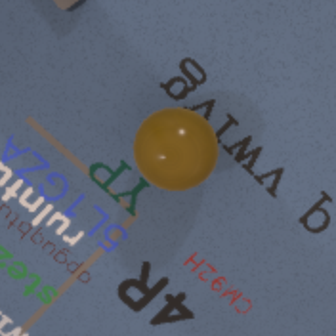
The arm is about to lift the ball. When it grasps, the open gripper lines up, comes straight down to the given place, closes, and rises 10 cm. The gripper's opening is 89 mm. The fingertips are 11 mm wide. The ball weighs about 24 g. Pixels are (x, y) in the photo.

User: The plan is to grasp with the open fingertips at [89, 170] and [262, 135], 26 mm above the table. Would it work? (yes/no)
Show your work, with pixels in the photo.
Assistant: Way in: clear.
The fingers overlap it by 17 mm from their tips.
Width at the pads: 41 mm
Once gripped, the pads press on it about 10° from head-on.
Weight: about 24 g
Center of mass: [176, 149], 1 mm horizontally from the middle of where it's gripped
The pads can hold that.
Answer: yes
